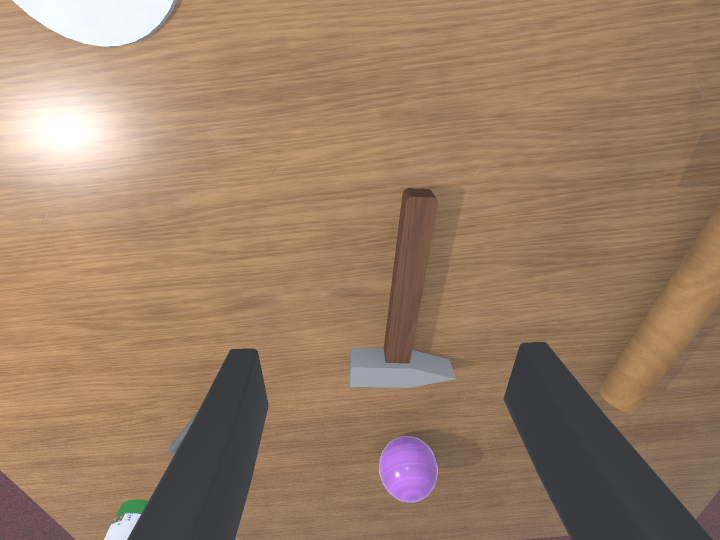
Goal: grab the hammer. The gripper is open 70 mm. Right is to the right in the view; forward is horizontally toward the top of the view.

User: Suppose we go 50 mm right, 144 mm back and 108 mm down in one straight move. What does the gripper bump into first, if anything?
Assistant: Nothing
